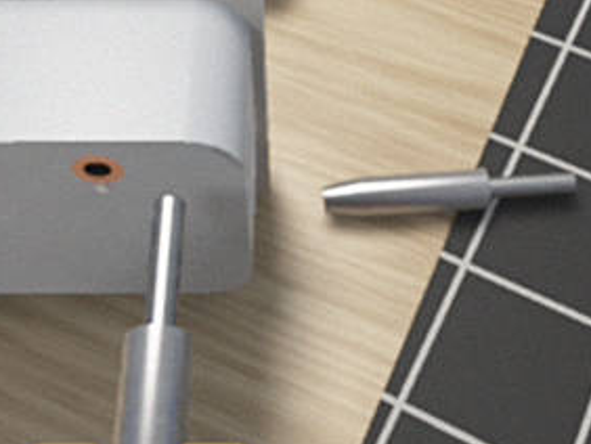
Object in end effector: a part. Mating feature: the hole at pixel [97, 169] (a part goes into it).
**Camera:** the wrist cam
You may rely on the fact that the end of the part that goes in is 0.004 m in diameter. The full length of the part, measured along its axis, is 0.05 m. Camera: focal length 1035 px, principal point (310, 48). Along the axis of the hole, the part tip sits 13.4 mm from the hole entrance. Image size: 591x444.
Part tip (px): (170, 200)
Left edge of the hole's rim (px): (82, 167)
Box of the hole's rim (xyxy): [82, 161, 112, 176]
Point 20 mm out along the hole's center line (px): (79, 298)
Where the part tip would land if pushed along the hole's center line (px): (178, 112)
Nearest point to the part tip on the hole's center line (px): (85, 253)

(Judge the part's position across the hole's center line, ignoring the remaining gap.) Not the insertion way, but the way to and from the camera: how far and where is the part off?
16.3 mm too close to the camera
